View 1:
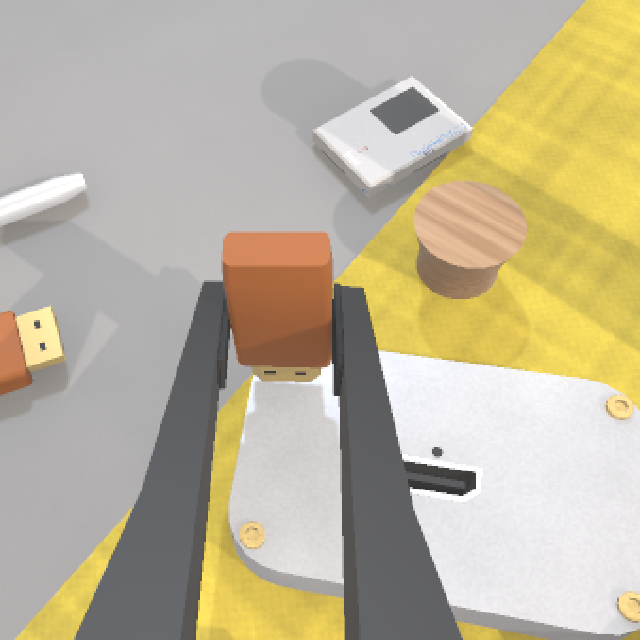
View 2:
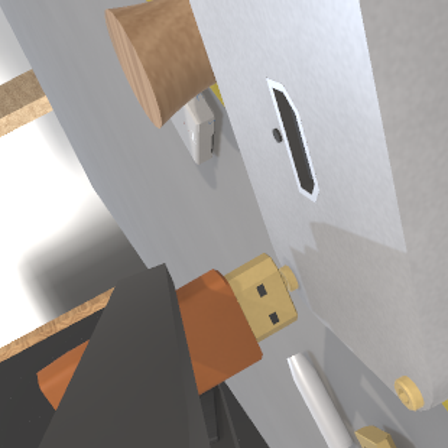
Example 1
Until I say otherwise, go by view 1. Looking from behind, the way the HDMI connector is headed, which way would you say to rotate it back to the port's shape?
Clockwise.
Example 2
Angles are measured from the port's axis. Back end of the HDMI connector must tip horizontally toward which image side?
Right
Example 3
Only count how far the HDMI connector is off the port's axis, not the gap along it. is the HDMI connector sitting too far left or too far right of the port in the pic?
too far left
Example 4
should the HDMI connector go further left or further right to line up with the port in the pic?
further right
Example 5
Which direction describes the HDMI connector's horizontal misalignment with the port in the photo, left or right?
Left
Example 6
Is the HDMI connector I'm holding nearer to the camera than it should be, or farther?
It's farther than it should be.
